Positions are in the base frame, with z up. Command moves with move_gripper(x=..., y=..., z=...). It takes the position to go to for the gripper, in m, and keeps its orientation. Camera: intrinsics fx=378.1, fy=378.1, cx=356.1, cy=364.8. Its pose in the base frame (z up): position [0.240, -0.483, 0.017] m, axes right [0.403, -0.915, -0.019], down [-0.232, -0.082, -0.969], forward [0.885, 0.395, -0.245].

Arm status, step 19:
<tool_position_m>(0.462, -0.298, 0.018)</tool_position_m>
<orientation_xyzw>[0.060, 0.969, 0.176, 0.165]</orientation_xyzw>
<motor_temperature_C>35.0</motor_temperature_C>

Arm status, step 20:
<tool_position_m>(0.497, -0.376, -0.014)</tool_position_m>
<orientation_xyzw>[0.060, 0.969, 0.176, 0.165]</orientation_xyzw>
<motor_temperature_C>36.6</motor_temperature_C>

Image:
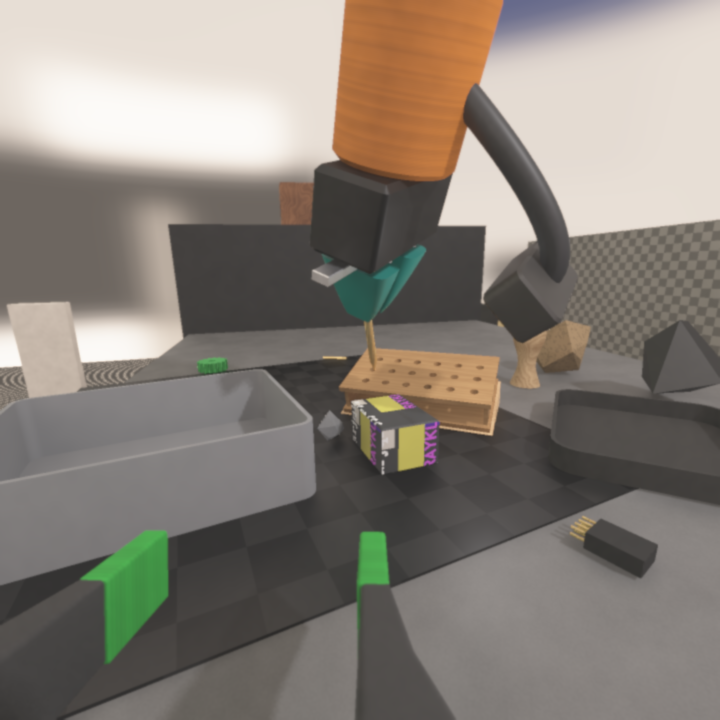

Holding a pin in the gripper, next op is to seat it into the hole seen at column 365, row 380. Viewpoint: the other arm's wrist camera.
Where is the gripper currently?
(0.497, -0.376, -0.014)
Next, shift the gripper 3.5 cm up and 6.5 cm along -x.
move_gripper(x=0.432, y=-0.376, z=0.021)
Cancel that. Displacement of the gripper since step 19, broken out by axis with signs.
(0.035, -0.078, -0.032)
